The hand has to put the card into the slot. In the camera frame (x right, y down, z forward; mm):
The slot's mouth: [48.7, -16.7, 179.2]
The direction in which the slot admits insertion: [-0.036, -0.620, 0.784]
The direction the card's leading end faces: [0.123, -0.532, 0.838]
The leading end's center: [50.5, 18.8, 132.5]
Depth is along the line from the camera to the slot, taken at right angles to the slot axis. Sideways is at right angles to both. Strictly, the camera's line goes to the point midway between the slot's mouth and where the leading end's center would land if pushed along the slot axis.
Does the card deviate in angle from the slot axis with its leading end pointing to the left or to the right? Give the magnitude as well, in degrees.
5° right
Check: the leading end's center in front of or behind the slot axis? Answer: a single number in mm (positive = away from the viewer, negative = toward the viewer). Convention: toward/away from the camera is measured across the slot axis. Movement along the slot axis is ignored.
-1.2
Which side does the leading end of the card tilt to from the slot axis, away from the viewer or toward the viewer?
Away
